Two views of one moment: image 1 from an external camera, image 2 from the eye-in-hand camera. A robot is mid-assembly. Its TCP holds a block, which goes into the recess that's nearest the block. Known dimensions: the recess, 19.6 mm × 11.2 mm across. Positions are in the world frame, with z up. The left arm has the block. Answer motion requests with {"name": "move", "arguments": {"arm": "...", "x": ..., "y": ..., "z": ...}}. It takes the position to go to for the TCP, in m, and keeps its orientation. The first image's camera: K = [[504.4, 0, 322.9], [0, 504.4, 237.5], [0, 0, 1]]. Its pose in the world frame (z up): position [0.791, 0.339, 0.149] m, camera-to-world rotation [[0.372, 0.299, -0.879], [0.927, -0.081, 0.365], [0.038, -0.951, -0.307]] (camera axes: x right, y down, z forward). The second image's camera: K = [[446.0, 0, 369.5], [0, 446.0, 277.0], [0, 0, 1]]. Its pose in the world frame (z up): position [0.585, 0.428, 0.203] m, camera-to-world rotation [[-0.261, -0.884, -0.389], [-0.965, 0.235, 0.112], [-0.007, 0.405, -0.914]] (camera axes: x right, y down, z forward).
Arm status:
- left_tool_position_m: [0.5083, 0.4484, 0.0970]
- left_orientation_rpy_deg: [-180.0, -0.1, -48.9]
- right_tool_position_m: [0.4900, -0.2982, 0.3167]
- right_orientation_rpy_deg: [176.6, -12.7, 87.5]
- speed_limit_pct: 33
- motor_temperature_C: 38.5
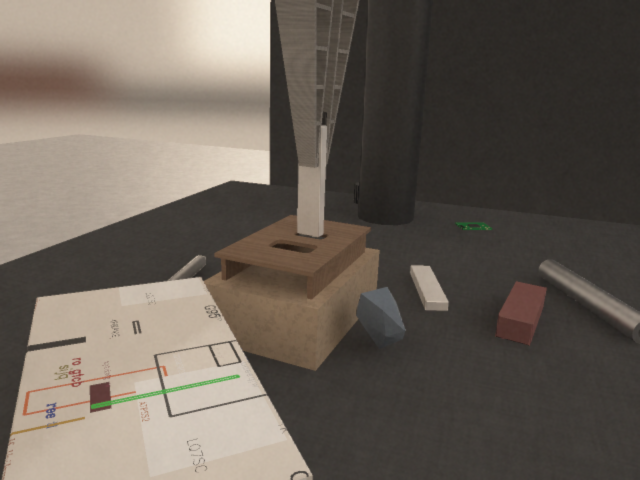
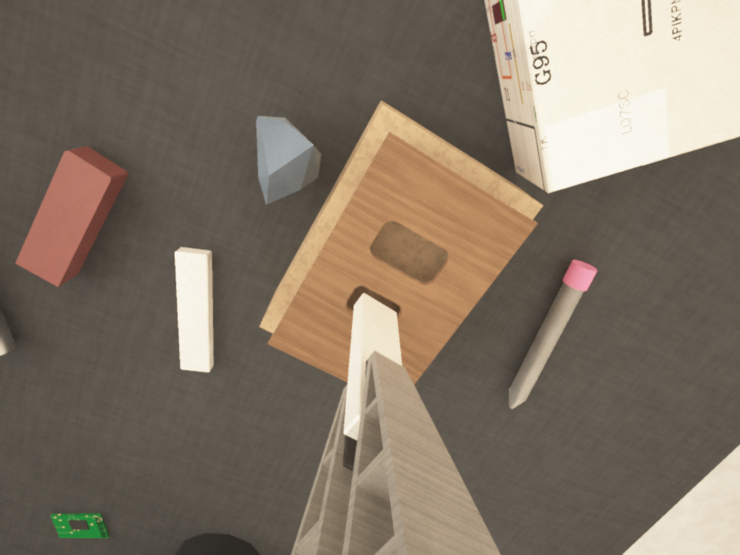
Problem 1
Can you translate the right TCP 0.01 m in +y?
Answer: {"name": "move", "arguments": {"arm": "right", "x": 0.4900, "y": -0.2882, "z": 0.3167}}

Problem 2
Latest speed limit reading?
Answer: 33%

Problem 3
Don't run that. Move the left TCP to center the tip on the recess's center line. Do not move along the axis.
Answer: {"name": "move", "arguments": {"arm": "left", "x": 0.5089, "y": 0.4490, "z": 0.0970}}
